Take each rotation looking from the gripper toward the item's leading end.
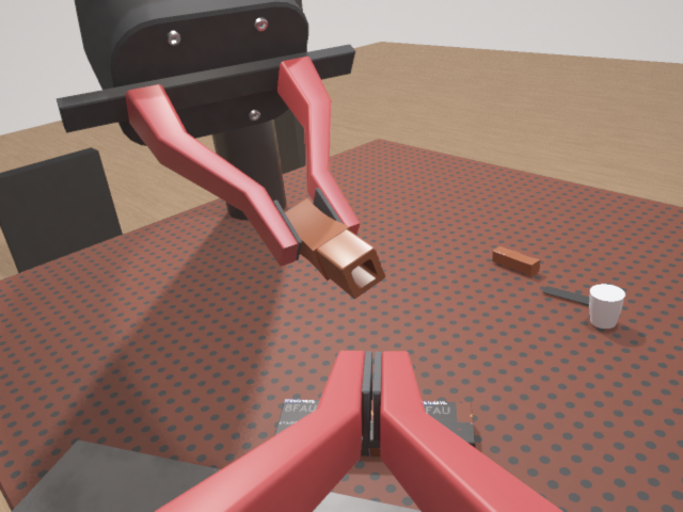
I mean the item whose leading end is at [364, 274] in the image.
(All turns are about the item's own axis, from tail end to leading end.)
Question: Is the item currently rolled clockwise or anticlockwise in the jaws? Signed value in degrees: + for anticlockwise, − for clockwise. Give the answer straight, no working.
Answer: -17
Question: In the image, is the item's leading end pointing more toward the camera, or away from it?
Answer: toward
